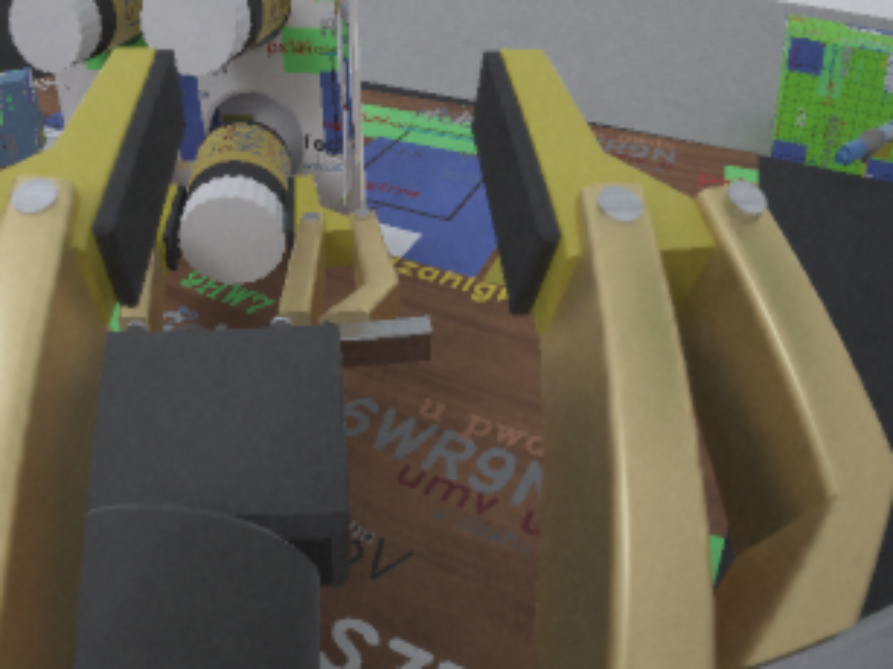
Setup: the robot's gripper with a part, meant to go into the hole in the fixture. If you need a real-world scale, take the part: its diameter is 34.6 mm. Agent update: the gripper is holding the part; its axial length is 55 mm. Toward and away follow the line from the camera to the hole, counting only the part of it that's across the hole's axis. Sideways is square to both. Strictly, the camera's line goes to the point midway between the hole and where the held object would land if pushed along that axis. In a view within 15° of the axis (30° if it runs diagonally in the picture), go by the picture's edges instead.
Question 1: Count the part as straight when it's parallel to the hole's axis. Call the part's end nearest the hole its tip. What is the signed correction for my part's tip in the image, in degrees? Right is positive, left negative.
15°

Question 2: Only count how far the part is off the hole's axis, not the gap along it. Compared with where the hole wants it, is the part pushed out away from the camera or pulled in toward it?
Pushed out

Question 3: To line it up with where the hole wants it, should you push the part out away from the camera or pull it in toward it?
Pull in

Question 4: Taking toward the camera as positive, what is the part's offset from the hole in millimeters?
-3 mm
